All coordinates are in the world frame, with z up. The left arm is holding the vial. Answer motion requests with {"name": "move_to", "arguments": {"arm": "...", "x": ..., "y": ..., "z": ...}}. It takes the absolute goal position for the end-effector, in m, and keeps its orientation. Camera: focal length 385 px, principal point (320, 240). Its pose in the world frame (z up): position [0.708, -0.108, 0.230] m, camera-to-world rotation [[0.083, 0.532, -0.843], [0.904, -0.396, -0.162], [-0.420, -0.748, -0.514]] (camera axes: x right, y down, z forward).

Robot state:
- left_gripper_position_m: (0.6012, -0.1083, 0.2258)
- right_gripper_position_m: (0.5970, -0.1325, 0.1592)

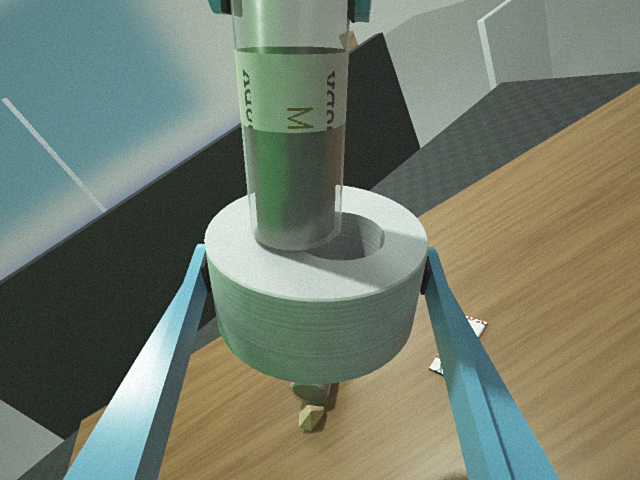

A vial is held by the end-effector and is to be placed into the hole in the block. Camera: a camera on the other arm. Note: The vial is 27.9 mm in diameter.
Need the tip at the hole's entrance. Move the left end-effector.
{"name": "move_to", "arguments": {"arm": "left", "x": 0.6029, "y": -0.0969, "z": 0.2194}}
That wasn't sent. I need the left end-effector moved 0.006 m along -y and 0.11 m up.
{"name": "move_to", "arguments": {"arm": "left", "x": 0.6012, "y": -0.1143, "z": 0.3358}}
